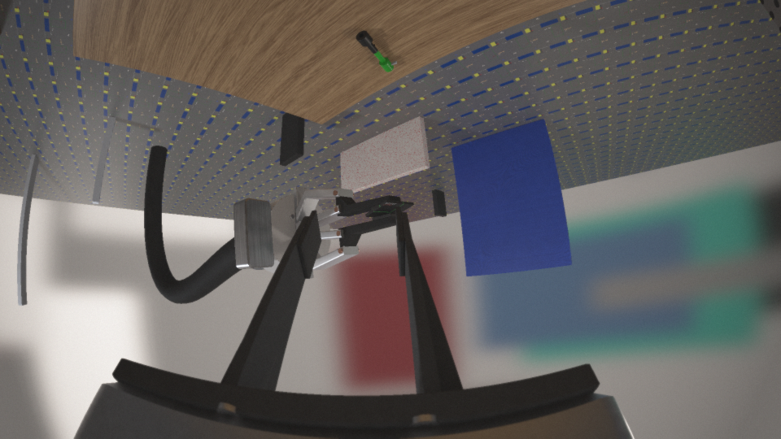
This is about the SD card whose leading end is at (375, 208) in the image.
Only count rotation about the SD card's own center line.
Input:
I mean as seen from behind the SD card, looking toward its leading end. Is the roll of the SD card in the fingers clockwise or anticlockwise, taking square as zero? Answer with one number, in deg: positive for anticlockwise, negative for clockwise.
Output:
-15
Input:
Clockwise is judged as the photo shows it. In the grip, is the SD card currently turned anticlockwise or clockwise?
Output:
Anticlockwise
